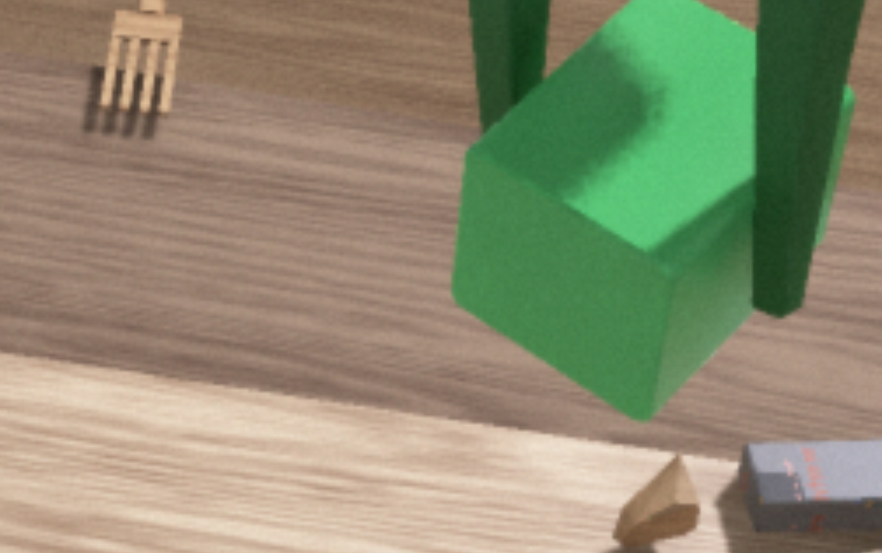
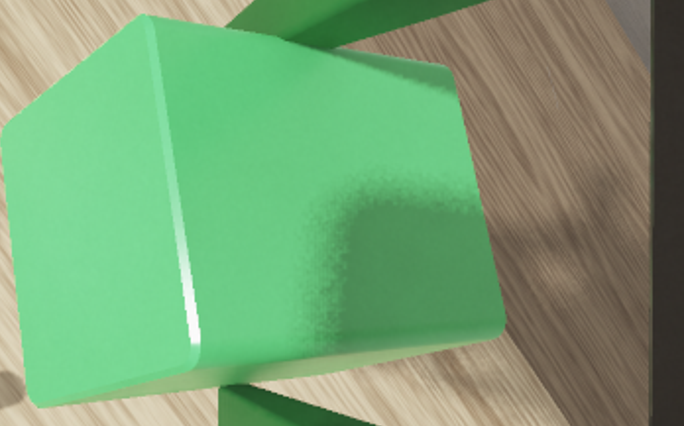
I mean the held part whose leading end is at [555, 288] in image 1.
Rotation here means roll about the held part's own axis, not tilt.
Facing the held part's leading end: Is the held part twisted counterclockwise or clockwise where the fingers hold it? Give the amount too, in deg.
clockwise, 15°
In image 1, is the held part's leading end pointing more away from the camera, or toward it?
toward
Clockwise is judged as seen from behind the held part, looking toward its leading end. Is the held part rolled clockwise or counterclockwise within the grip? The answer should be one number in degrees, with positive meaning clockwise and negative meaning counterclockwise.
-15
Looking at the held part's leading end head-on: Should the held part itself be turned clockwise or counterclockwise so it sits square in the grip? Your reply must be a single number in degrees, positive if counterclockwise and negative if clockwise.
15
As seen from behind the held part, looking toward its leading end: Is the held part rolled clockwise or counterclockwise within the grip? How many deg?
counterclockwise, 15°
